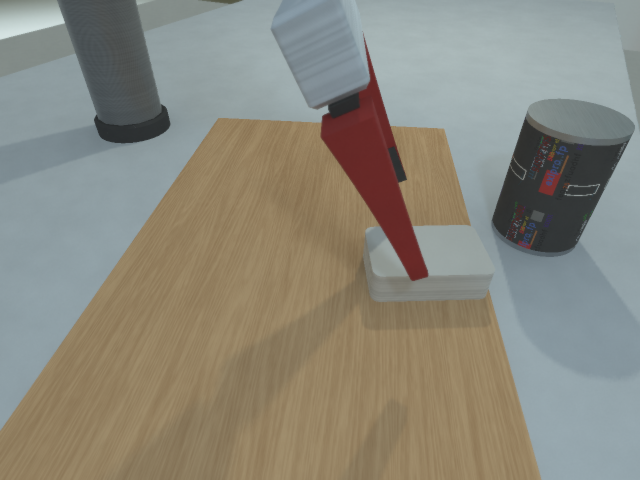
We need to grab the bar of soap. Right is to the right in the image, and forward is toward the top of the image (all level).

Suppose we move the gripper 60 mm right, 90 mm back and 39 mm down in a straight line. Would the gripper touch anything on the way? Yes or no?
Yes
